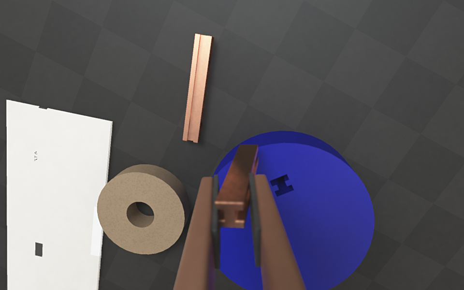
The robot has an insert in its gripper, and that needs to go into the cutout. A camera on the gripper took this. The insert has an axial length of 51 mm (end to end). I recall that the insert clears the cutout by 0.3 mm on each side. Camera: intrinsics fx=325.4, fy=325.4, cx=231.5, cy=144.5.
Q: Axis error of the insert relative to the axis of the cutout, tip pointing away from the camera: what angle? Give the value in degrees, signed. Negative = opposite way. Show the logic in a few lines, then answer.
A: If it were straight, the insert would be seen about 17° from end-on
It's seen about 20° from end-on
Its back end leans 20 - 17 = 3° away from the camera, so its tip points toward the camera
Final answer: -3
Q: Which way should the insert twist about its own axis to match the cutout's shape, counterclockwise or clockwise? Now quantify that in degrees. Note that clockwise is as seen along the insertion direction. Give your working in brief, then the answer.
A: Across its tip, its midline runs from (240, 153) to (258, 153)
Matched to the cutout, that would run from (240, 156) to (257, 149)
So it's rolled about 23° clockwise
Final answer: 23° counterclockwise
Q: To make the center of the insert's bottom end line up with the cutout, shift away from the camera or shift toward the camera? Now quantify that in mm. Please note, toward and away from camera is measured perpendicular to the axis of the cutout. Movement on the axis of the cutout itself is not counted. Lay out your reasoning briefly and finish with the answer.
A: Tip at (249, 153), cutout at (281, 185)
Gap along the axis ≈ 7.9 mm
Pushed straight in, it lands at (249, 148)
Its miss has a component of 38.0 px toward the camera
Scale that way ≈ 2.14 px/mm
Offset = 38.0 / 2.14 = 17.8 mm
Final answer: 17.8 mm away
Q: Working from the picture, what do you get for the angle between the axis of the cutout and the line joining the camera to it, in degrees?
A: 22
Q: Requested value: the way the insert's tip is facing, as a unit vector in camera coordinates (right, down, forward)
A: [0.15, -0.30, 0.94]
